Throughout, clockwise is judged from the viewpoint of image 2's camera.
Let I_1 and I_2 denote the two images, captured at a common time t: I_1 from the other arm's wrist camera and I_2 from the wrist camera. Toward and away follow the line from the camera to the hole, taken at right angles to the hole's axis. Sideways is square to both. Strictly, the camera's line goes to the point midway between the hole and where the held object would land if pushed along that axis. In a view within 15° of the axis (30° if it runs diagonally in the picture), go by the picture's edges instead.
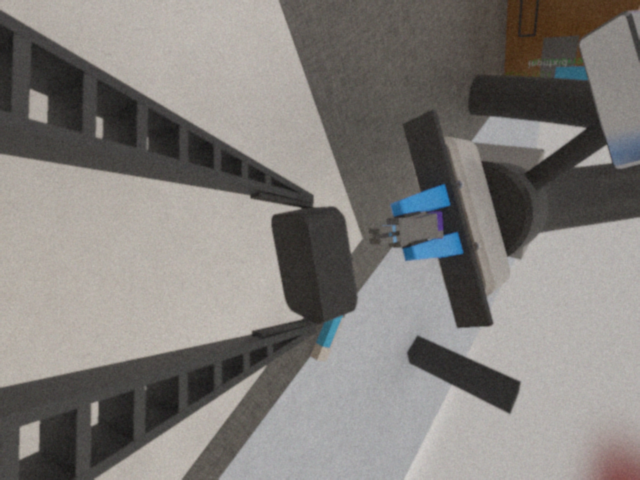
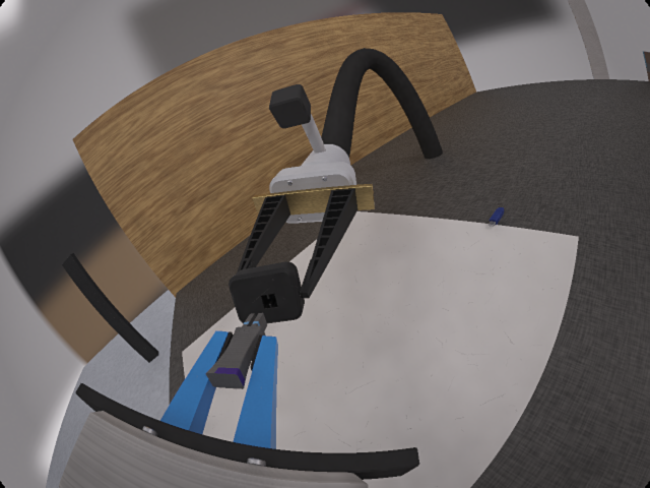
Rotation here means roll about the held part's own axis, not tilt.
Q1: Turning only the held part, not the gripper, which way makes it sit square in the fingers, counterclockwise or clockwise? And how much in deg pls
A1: Clockwise, 12°

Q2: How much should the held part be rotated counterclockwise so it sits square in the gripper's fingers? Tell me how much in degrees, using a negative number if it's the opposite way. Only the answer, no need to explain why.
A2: -12

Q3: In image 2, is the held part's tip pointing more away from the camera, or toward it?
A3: Away
